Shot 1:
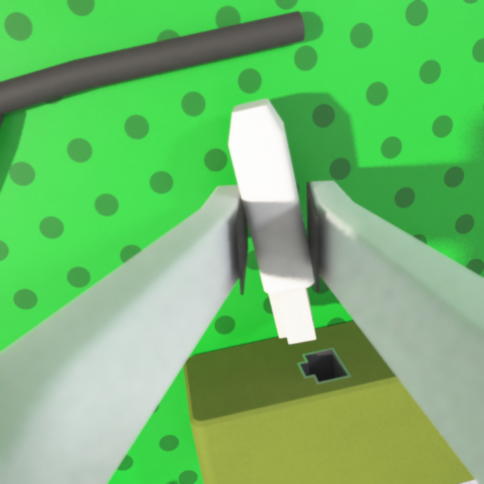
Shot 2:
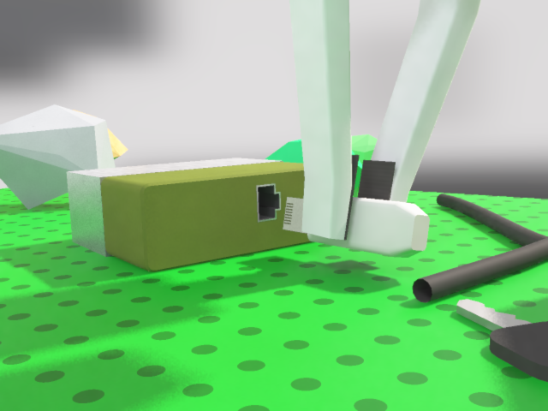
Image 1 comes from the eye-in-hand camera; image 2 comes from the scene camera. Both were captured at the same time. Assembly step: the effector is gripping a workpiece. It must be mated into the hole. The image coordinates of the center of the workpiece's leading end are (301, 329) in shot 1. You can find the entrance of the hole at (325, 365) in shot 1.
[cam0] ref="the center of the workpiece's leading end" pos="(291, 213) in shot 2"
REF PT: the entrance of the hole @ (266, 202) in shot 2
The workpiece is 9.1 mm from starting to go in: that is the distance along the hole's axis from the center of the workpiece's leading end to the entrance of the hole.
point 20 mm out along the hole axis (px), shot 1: (318, 293)

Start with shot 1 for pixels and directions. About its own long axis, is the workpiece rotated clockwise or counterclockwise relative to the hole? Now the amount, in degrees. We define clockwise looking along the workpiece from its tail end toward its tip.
12.3° clockwise

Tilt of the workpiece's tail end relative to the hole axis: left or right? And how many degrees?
5.0° left

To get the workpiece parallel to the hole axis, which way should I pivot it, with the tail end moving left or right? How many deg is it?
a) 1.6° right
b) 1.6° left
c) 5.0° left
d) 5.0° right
d
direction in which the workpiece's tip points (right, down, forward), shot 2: [-0.65, -0.09, 0.75]
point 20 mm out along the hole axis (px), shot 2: (300, 208)

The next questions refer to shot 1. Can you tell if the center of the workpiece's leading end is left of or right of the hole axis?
left

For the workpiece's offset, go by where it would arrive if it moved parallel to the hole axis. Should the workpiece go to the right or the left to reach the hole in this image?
The right
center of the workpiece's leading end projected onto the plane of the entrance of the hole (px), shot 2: (276, 211)
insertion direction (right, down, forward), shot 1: [0.14, 0.92, 0.35]

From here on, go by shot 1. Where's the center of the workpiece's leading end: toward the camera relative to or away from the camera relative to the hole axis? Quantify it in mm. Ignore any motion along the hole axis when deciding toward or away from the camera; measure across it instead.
2.6 mm away

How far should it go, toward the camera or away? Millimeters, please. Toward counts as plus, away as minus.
+2.6 mm
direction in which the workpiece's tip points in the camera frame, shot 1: [0.23, 0.90, 0.36]
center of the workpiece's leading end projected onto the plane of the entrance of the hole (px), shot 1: (304, 360)

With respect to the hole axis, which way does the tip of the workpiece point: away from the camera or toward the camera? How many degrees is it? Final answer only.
1.0° away
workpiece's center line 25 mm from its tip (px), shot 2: (342, 221)
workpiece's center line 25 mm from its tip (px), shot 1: (280, 238)
